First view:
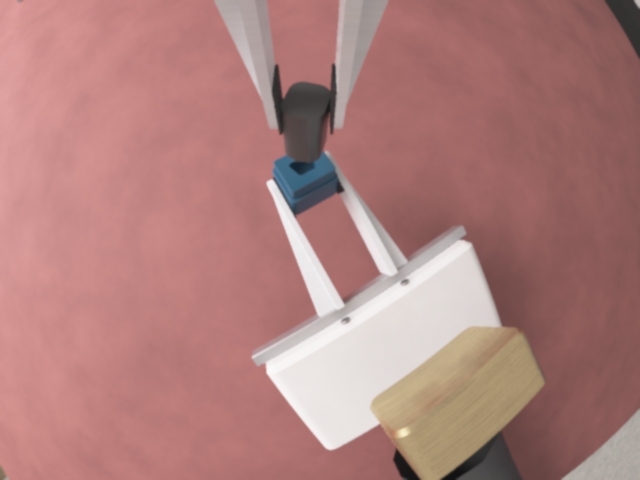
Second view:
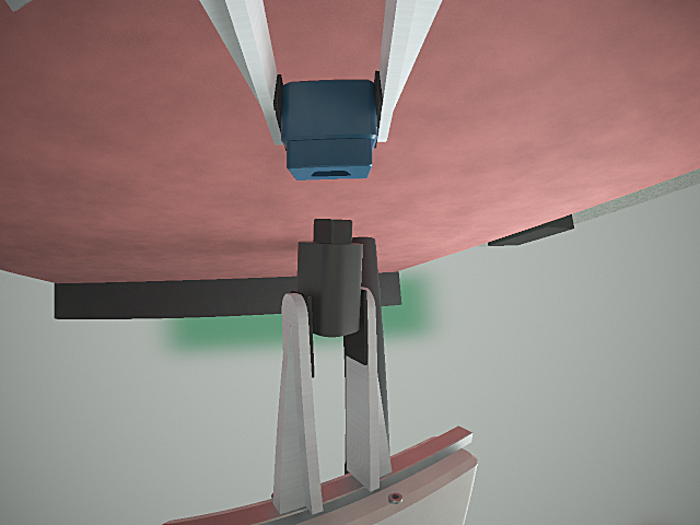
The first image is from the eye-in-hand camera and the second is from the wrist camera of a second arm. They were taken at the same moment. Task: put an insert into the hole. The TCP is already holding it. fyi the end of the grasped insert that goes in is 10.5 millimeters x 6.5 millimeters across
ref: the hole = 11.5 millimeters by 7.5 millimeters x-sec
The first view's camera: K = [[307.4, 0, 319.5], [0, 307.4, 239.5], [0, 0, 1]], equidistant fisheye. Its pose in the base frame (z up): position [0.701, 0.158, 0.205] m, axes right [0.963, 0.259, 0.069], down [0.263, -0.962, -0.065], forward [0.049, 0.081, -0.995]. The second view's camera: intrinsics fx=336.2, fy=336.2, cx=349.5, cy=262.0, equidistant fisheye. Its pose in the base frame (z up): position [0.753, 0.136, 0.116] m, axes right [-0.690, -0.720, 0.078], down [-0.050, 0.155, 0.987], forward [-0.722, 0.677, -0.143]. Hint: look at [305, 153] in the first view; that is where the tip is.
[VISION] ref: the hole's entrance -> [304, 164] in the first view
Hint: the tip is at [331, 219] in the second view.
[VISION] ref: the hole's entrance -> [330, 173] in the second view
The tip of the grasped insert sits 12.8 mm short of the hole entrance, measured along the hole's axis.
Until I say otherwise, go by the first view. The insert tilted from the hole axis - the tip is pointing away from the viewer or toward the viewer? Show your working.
If it were straight, the insert would be seen about 32° from end-on
It's seen about 35° from end-on
Its back end leans 35 - 32 = 3° away from the viewer, so its tip points toward the viewer
=> Toward
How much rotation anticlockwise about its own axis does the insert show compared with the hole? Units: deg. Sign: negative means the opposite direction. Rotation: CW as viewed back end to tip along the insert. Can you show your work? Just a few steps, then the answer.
Across its tip, its midline runs from [298, 151] to [313, 155]
Matched to the hole, that would run from [301, 147] to [309, 158]
So it's rolled about 43° anticlockwise
=> 43
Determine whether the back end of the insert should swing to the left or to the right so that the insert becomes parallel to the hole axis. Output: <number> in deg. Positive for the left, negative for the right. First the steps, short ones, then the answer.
Tip at [305, 153]
20 mm back along its center line: [306, 119]
If it were straight, that would be at [303, 121]
The difference has a component of 2.7 px to the right
At about 3.03 px/mm, that's 2.7 / 3.03 = 0.9 mm
Its back end leans asin(0.9 / 20) = 3° that way, so its tip points to the left
=> 3
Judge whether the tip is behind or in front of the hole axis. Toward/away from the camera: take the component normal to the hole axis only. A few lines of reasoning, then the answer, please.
The first view: tip at [305, 153], hole at [304, 164]
The second view: tip at [331, 219], hole at [330, 173]
Let g be the gap along the axis, d the offset away from the first view's camera, and s the offset to the right in the first view
s ≈ 1.1 mm
In the first view it looks 4.5 mm out along the axis: 0.49 g + 0.87 d - 0.01 s = 4.5
In the second view it looks 12.1 mm out along the axis: 0.98 g + 0.18 d - 0.08 s = 12.1
Solving: g = 12.8 mm, d = -2.0 mm
=> In front
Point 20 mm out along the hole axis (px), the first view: [301, 138]
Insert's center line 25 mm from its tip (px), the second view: [327, 311]
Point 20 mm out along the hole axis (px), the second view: [332, 246]
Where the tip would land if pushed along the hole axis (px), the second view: [329, 172]
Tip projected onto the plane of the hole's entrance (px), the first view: [307, 168]
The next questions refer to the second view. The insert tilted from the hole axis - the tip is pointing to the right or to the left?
Right
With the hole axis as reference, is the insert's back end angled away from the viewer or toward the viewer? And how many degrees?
Away, 2°
